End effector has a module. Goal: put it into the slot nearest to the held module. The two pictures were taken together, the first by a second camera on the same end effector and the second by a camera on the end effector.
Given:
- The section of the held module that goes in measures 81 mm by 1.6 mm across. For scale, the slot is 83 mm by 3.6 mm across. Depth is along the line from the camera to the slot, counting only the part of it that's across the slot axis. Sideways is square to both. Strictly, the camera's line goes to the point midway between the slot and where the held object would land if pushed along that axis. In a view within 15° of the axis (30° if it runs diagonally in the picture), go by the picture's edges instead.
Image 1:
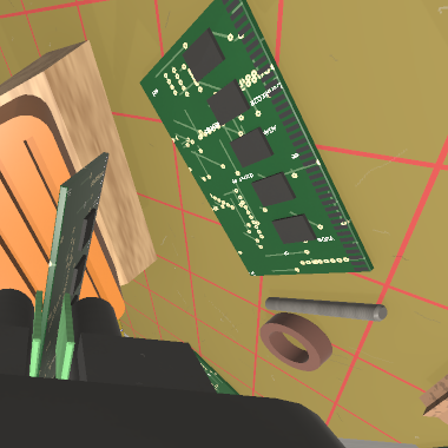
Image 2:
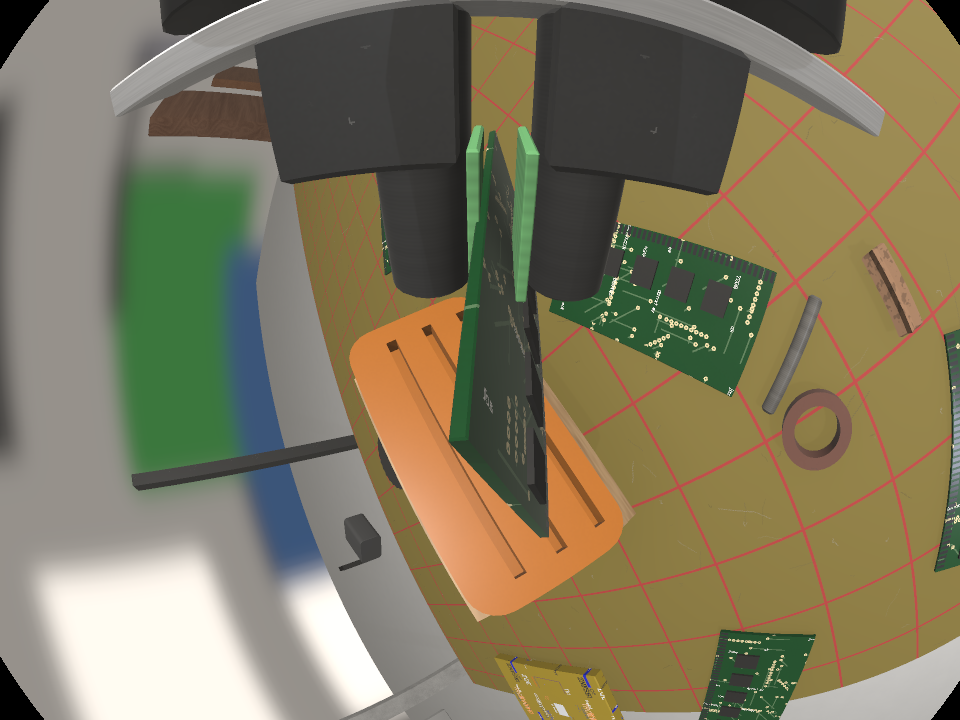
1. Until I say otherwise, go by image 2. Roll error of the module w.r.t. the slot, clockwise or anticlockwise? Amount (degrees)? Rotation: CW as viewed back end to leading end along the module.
clockwise, 31°
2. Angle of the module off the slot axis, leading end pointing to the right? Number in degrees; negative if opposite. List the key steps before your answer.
Leading end at [538, 360]
30 mm back along its center line: [505, 257]
If it were straight, that would be at [567, 269]
The difference has a component of 63.4 px to the left
At about 5.83 px/mm, that's 63.4 / 5.83 = 10.9 mm
Its back end leans asin(10.9 / 30) = 21° that way, so its leading end points to the right
=> +21
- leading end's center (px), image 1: [80, 280]
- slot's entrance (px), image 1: [75, 240]
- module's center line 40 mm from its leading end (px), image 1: [42, 346]
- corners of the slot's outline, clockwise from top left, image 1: [23, 141], [32, 136], [112, 309], [105, 312]
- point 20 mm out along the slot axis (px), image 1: [79, 269]
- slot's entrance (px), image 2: [523, 407]
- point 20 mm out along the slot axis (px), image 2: [534, 377]
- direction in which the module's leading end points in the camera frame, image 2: [0.29, 0.60, 0.75]
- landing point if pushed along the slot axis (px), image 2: [523, 406]
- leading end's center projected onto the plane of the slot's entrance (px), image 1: [75, 238]
